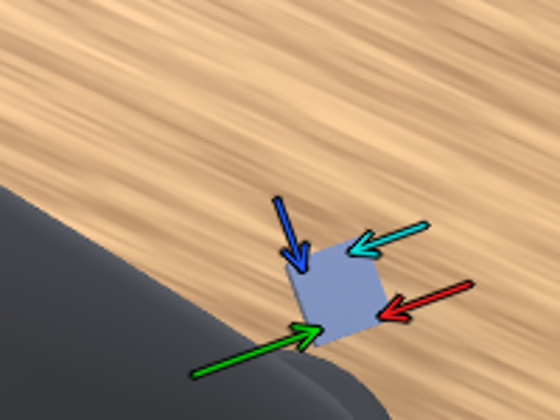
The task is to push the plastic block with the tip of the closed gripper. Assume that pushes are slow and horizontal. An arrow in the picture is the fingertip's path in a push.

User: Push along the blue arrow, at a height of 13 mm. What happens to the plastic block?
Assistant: It slides, and turns counterclockwise by about 25° (seen from above).
